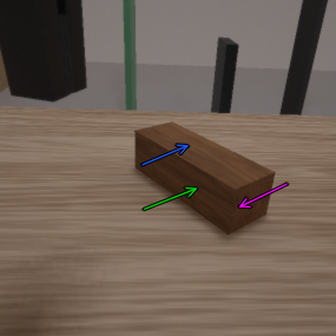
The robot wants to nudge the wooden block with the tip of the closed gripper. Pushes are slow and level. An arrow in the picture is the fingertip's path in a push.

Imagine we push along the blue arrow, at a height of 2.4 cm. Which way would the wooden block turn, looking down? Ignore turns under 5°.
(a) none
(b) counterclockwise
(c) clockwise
c
